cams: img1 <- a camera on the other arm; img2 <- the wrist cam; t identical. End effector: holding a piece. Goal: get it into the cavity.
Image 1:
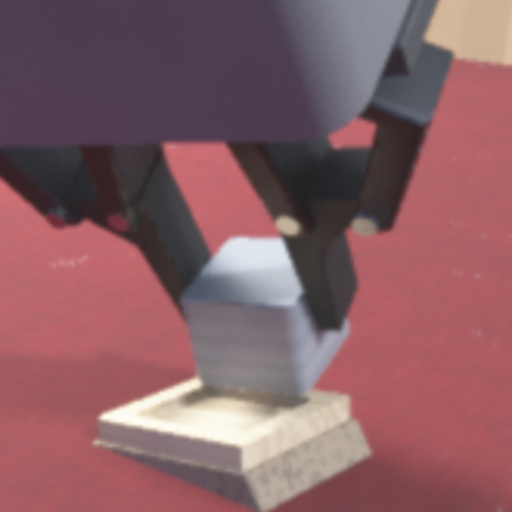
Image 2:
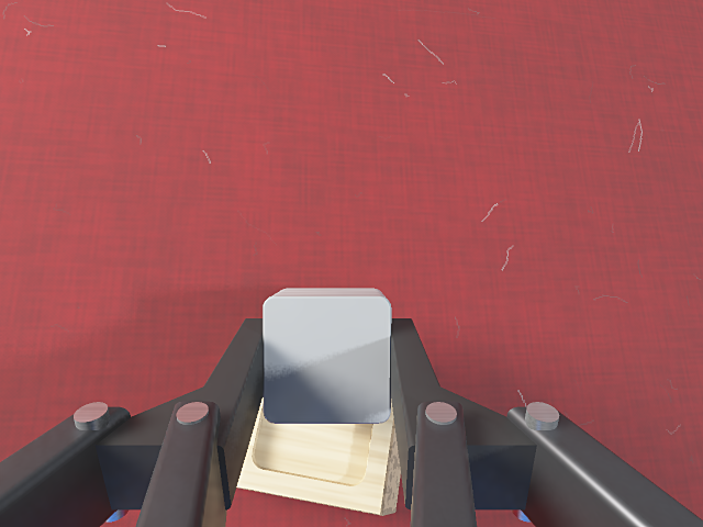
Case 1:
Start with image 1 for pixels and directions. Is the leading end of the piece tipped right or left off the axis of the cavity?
right
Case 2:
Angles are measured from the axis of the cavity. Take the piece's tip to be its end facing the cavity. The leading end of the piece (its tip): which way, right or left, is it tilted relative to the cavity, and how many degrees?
Right, 8°
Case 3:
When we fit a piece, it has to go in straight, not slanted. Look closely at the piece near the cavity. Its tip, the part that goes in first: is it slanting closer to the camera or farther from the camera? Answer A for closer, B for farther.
B
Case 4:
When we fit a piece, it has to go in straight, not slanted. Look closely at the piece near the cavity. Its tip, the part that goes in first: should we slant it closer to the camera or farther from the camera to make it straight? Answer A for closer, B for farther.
A
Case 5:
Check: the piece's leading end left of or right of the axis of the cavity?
right
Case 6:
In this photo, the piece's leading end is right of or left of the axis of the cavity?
right
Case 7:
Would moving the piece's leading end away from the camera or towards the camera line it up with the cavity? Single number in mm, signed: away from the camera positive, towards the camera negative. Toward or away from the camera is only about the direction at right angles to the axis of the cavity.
-15.1
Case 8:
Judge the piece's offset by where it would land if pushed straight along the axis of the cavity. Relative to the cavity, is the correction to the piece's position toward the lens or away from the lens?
Toward the lens
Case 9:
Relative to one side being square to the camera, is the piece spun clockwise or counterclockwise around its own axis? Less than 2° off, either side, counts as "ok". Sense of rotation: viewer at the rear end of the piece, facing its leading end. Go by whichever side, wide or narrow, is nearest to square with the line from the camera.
clockwise
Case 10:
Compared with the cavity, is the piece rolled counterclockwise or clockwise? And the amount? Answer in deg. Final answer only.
counterclockwise, 10°
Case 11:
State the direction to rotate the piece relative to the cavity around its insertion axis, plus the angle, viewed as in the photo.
clockwise, 10°
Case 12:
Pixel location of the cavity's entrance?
[223, 406]
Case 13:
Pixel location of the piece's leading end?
[274, 357]
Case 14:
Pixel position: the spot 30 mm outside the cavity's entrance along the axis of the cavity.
[218, 265]
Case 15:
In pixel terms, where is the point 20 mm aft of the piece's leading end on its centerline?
[260, 277]
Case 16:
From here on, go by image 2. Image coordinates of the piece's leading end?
[330, 340]
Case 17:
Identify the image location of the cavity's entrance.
[317, 417]
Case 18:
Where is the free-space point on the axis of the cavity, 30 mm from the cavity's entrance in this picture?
[306, 420]
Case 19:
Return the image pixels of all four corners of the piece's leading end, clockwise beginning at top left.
[278, 288], [383, 288], [382, 392], [278, 392]
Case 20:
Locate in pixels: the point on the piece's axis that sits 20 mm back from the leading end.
[327, 358]
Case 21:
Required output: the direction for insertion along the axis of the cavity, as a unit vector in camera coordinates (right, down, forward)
[0.00, 0.30, 0.96]
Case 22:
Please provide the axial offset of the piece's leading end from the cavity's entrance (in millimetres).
6.3 mm
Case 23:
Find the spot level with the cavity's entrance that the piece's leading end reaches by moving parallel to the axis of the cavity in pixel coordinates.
[331, 343]
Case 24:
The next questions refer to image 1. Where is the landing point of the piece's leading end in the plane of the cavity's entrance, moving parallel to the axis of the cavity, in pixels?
[275, 384]
